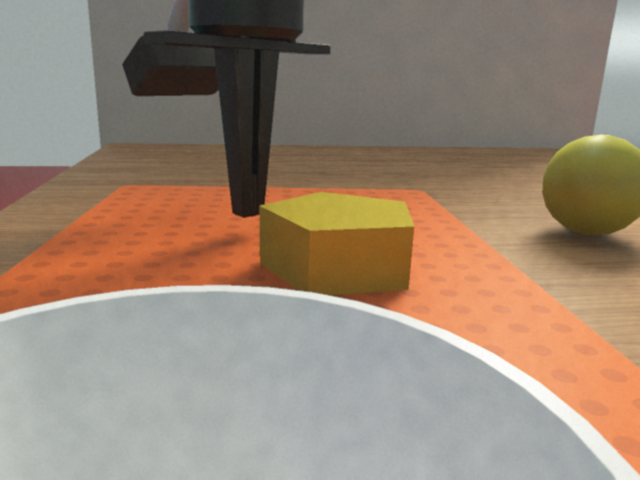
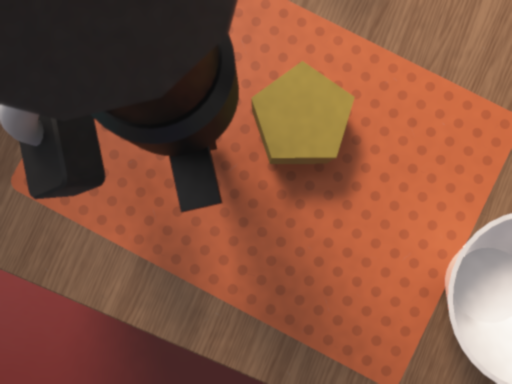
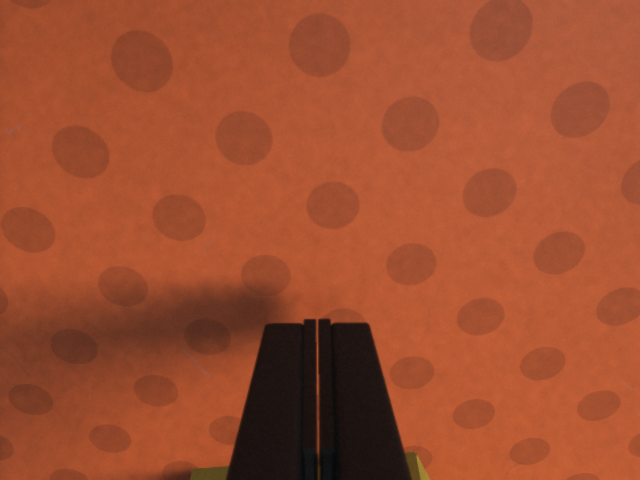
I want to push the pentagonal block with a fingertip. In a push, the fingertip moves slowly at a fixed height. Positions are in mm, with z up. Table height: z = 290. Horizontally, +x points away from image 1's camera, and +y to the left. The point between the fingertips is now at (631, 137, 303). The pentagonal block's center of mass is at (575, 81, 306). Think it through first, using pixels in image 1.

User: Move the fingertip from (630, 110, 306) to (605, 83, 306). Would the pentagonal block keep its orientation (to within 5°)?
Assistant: Center of mass: (340, 239)
Path: (292, 211) to (335, 223)
Looking along the push, its line passes 21 mm left of the center of mass.
Pushing on the left turns it clockwise.
Answer: No.
